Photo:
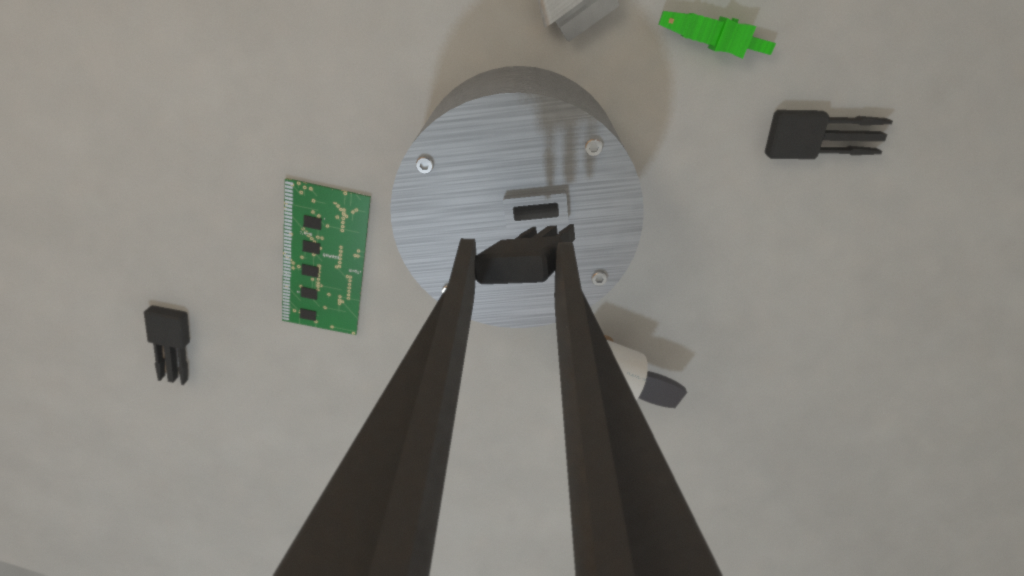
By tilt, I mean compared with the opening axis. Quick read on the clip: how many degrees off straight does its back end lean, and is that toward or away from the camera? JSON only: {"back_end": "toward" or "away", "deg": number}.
{"back_end": "toward", "deg": 14.1}

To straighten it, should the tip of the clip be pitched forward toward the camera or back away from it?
The tip should be pitched forward toward the camera.

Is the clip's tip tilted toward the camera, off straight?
No.

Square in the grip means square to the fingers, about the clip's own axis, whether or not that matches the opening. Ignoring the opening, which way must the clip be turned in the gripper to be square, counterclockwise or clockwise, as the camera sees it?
It must be turned clockwise in the gripper.

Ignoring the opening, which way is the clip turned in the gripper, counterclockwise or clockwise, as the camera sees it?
It's turned counterclockwise in the gripper.

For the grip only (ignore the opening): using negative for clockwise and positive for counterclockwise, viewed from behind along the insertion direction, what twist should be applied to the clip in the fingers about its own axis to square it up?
-9.5°

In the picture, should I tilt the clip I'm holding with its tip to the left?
Yes

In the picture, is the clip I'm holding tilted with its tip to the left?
No

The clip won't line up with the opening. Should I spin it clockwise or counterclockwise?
Spin it 2.8° clockwise.

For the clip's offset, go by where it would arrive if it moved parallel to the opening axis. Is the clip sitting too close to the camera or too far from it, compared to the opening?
Too far

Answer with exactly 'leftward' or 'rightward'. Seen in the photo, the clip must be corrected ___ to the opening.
leftward
